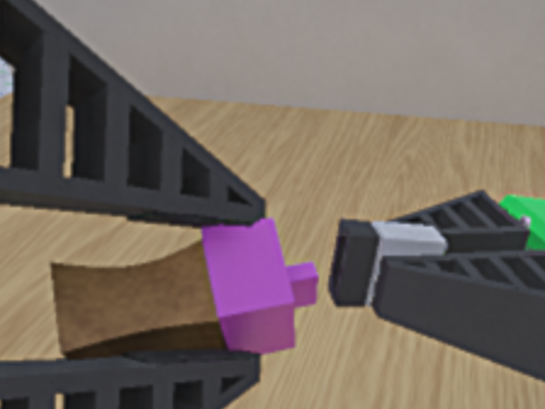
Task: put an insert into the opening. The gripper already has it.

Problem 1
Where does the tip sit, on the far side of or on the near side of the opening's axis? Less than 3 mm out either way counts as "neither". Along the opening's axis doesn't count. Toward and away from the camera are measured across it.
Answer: Near side

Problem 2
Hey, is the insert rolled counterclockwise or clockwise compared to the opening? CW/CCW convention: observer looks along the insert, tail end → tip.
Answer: Clockwise

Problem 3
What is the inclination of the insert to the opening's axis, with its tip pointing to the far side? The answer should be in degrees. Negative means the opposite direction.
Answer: -7.3

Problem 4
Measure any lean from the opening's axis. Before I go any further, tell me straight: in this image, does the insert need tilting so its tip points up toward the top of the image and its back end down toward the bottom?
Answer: No

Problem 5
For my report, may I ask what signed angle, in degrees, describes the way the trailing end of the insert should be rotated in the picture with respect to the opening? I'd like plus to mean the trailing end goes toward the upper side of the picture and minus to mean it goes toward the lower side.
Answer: +13.6°

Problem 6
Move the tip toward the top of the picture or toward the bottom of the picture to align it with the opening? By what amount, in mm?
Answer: Up, 4.2 mm

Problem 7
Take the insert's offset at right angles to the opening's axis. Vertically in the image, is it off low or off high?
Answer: Low

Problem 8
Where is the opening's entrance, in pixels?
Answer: (337,262)

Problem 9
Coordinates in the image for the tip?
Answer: (314,281)

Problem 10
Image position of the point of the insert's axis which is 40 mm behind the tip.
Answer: (92,324)

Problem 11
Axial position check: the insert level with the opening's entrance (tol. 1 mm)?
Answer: No

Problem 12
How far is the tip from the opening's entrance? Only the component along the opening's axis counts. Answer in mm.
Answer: 6.9 mm

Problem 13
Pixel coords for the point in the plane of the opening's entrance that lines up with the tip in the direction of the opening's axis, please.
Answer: (347,282)

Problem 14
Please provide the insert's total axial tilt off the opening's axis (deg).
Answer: 15.4°
